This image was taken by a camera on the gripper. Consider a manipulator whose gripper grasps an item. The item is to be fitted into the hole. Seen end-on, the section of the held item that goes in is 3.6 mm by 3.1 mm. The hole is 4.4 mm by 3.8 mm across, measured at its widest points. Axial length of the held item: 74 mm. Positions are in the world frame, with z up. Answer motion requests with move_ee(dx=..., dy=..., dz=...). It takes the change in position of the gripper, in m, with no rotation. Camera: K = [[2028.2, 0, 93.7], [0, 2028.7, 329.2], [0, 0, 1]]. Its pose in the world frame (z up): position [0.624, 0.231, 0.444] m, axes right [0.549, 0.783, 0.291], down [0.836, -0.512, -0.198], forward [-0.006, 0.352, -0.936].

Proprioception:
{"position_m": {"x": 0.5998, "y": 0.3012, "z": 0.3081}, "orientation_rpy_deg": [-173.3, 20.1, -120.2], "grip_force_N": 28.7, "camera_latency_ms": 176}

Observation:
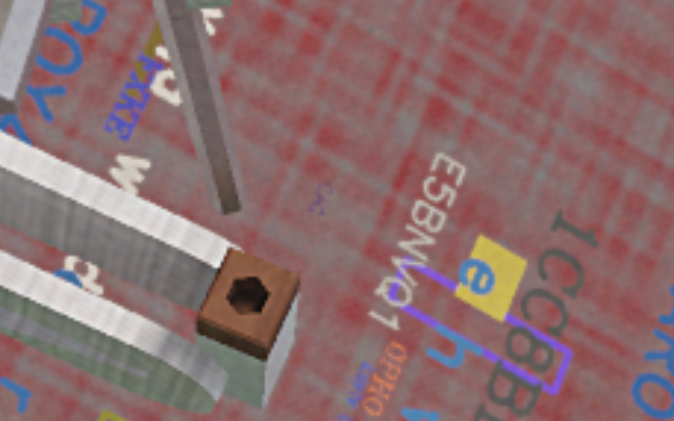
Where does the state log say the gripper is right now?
{"x": 0.5998, "y": 0.3012, "z": 0.3081}
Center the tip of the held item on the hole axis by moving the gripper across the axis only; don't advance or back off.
move_ee(dx=0.0064, dy=-0.0027, dz=0.0012)
